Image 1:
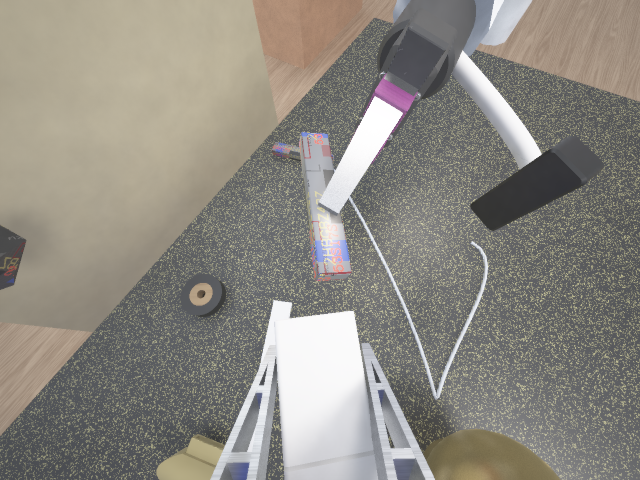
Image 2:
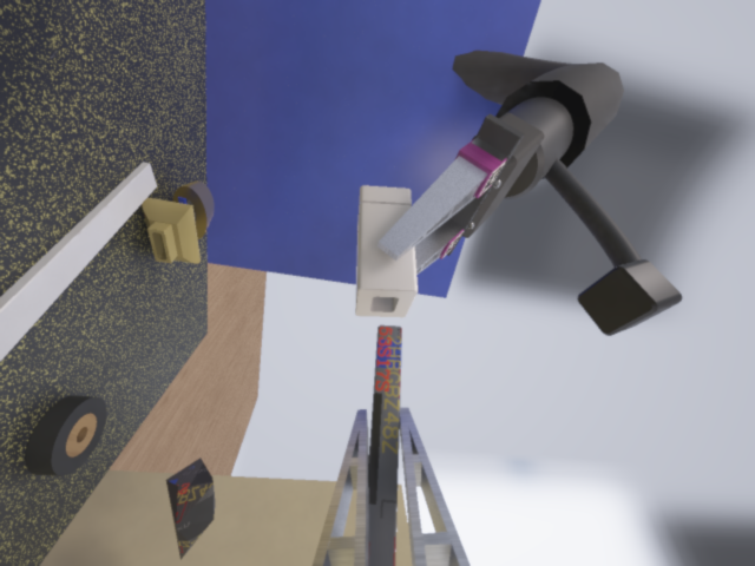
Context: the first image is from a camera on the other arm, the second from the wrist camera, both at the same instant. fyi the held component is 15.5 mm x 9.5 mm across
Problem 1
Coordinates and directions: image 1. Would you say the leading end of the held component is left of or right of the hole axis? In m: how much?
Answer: right, 0.011 m
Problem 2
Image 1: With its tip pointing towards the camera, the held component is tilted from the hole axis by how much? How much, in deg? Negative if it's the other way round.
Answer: 4.1
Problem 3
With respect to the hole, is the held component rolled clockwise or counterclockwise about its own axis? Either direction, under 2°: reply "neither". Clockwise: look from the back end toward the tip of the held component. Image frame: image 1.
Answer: counterclockwise
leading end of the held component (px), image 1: [333, 277]
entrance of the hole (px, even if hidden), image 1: [312, 318]
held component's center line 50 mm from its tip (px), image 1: [319, 185]
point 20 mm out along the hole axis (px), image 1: [307, 272]
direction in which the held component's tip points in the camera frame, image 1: [0.12, 0.91, -0.41]
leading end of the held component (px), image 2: [389, 331]
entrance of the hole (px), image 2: [384, 305]
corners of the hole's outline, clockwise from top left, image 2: [372, 296], [399, 297], [394, 312], [369, 311]
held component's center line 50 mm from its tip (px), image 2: [382, 477]
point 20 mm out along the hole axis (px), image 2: [384, 348]
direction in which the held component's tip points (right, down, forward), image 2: [0.06, -0.88, 0.47]
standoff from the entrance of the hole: 0.016 m
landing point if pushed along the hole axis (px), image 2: [389, 294]
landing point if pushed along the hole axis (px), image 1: [338, 314]
